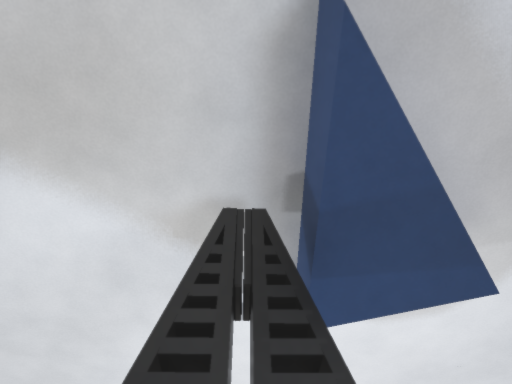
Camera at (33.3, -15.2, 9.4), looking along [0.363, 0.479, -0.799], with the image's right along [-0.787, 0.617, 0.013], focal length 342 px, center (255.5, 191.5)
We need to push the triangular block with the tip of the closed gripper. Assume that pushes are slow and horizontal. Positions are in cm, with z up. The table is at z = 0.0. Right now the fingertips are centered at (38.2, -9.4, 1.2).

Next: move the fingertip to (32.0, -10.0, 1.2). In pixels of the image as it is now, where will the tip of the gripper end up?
(417, 98)

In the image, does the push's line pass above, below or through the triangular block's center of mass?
Above it

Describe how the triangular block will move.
It slides, and turns clockwise by about 35° (seen from above).
